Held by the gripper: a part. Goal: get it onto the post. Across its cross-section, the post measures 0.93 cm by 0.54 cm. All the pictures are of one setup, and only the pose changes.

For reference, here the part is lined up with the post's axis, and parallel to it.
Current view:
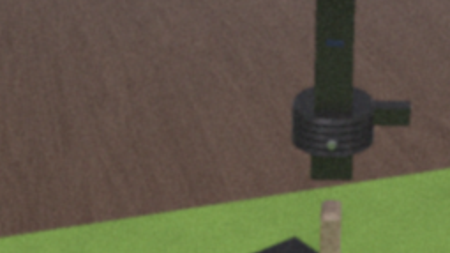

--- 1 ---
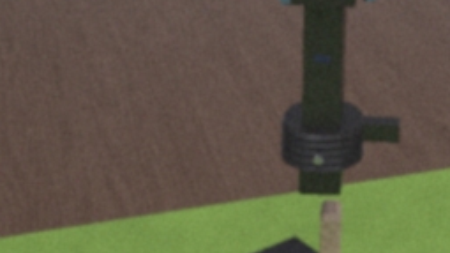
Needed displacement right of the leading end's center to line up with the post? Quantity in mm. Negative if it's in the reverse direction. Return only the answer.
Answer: 2.5
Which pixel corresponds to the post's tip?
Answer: (331, 206)
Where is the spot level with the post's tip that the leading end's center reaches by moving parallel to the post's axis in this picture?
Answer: (321, 207)
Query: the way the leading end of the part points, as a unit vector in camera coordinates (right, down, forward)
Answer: [-0.05, 0.95, 0.31]

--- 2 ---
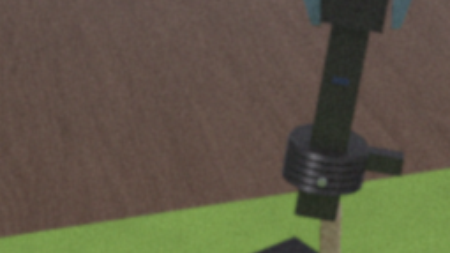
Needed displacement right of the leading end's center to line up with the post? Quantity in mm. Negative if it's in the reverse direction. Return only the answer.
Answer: 3.7
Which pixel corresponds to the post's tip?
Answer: (331, 206)
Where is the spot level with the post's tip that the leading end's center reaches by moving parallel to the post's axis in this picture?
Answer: (316, 214)
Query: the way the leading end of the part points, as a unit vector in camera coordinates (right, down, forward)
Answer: [-0.20, 0.96, 0.22]

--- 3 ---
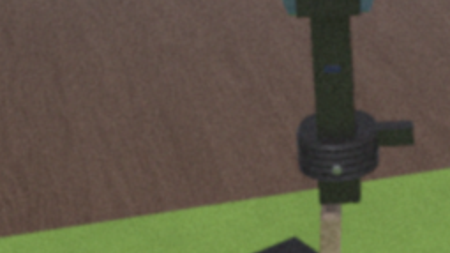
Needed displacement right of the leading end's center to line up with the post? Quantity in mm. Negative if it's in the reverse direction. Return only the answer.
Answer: -2.4
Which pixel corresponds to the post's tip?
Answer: (331, 206)
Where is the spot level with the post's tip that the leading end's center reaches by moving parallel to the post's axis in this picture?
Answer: (340, 206)
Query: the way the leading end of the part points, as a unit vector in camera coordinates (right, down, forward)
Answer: [0.03, 0.95, 0.30]

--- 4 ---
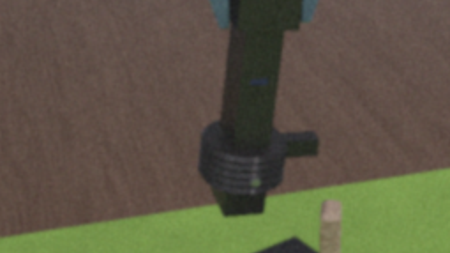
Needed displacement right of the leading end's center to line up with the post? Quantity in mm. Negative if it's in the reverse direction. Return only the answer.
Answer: 24.1
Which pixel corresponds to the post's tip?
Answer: (331, 206)
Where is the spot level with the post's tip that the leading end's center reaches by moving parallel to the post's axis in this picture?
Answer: (237, 207)
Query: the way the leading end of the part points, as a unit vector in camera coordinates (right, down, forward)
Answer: [-0.16, 0.94, 0.30]

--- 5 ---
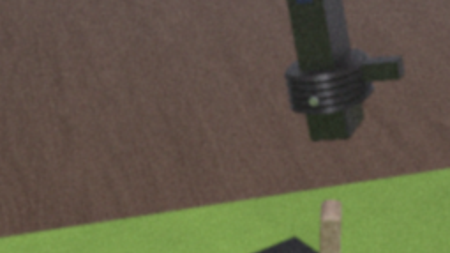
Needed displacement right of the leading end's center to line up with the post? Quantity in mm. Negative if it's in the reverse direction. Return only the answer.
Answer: -1.3
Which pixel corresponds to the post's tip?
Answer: (331, 206)
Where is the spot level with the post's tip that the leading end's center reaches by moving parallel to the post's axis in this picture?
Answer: (336, 201)
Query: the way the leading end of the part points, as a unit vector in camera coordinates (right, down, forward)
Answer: [0.15, 0.96, 0.23]

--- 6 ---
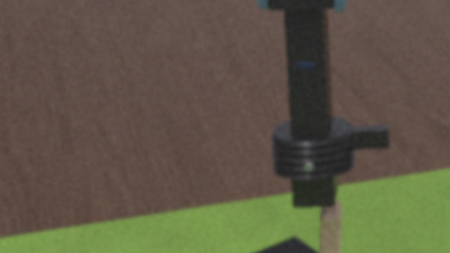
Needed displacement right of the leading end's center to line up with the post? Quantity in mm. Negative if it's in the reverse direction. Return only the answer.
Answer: 3.9
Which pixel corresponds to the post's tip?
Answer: (331, 206)
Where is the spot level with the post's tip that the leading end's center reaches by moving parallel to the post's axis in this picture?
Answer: (315, 209)
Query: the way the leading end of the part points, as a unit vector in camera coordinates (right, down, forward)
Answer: [0.03, 0.99, 0.17]

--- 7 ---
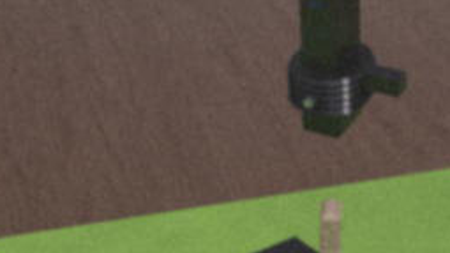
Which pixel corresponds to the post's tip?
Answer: (331, 206)
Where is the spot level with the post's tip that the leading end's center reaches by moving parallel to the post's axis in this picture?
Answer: (331, 197)
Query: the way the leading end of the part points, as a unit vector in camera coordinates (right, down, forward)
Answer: [-0.02, 0.90, 0.44]
